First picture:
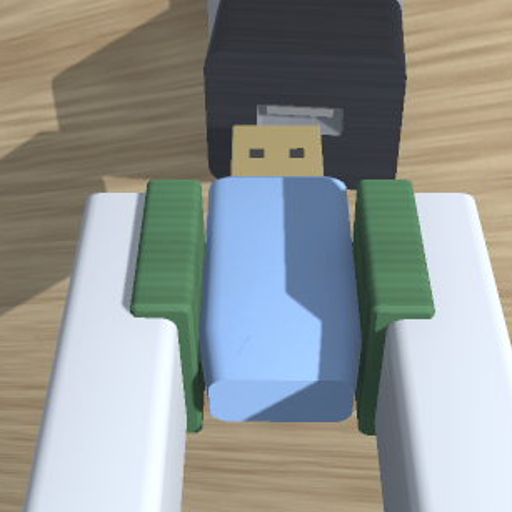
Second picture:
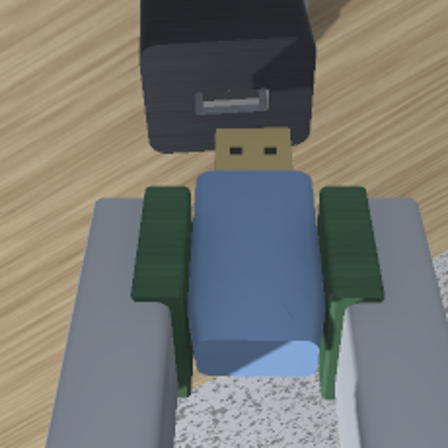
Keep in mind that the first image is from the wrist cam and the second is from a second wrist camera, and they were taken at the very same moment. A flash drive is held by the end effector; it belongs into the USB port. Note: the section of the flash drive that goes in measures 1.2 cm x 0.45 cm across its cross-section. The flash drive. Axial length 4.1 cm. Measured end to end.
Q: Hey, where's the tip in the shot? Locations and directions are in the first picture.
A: [276, 136]

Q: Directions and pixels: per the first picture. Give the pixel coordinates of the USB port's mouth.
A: [299, 119]

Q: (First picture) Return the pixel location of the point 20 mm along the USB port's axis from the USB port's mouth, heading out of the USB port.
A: [291, 215]

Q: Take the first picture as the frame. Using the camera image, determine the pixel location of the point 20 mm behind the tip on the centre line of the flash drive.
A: [278, 247]

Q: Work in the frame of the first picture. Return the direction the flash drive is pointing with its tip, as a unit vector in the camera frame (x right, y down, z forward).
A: [0.03, -0.62, 0.78]

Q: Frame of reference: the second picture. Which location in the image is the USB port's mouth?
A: [231, 101]

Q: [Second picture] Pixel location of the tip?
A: [252, 137]

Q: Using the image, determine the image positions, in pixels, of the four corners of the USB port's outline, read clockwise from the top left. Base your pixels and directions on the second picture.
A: [193, 93], [268, 88], [268, 110], [195, 115]

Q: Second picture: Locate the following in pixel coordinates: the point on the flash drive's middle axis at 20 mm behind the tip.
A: [254, 230]

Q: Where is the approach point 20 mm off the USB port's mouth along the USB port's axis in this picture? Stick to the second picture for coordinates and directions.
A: [241, 192]

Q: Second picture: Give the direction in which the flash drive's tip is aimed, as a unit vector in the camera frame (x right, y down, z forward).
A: [0.03, -0.62, 0.78]

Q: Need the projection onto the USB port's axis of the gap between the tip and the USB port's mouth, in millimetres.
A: 6.6

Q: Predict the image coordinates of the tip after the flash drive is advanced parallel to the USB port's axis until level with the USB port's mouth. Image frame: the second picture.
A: [248, 109]

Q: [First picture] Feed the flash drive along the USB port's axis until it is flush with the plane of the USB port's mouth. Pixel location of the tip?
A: [279, 107]

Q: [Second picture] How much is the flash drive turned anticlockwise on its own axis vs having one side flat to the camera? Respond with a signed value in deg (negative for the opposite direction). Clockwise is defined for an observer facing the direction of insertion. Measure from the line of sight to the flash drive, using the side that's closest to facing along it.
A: -1

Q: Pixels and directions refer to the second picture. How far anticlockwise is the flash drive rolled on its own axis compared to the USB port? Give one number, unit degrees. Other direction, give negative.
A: 0

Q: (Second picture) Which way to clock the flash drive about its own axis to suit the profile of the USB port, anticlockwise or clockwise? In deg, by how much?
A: 0°

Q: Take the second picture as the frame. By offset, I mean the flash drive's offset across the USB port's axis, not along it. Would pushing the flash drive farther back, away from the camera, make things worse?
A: Yes

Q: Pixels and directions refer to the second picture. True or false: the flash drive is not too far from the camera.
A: False

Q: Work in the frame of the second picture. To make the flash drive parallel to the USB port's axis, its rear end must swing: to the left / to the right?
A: right

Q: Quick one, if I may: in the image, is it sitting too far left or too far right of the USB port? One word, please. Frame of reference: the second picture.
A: right

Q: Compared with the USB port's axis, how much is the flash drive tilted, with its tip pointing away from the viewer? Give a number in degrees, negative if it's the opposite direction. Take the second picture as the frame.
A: 4

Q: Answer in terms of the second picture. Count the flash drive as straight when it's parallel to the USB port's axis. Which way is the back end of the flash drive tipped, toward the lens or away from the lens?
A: Toward the lens
